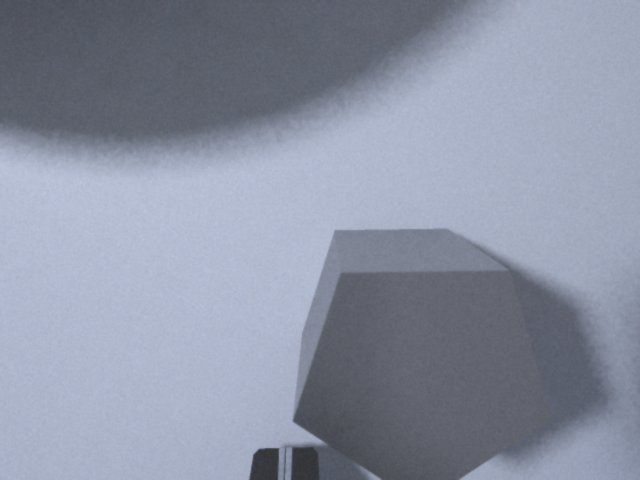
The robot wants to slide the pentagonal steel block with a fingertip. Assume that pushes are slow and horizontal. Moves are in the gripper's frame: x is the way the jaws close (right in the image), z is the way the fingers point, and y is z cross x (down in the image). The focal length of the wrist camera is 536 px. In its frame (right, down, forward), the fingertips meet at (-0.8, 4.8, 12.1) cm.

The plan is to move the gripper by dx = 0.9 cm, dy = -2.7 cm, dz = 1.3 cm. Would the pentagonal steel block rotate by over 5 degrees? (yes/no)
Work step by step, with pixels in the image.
The push goes from (286, 453) to (322, 325).
In the image, it goes mostly up.
The center of mass is at (403, 334). Projected to the push's height, it's at (393, 312).
The push's line passes left of the center of mass.
Pushing up, left of the center of mass, turns it clockwise.
Answer: yes

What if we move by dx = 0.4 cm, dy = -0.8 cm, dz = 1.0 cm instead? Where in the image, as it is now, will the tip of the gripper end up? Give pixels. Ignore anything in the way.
(304, 393)

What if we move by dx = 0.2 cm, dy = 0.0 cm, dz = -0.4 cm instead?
(295, 468)
